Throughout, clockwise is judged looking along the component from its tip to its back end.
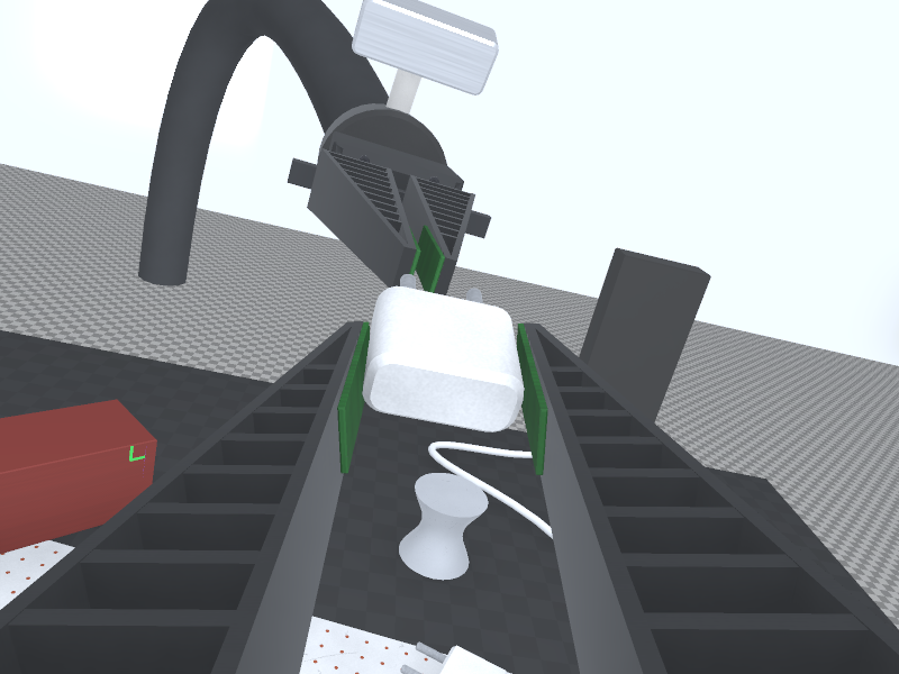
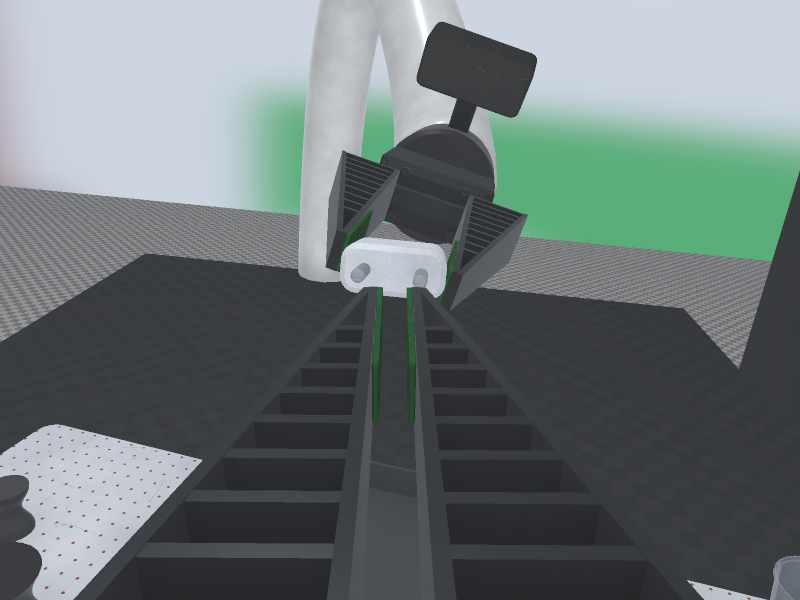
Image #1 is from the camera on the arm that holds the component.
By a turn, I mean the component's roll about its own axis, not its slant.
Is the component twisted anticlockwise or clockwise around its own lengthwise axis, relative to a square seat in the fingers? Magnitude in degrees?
14° anticlockwise

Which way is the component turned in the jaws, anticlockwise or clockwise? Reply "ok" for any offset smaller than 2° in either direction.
anticlockwise
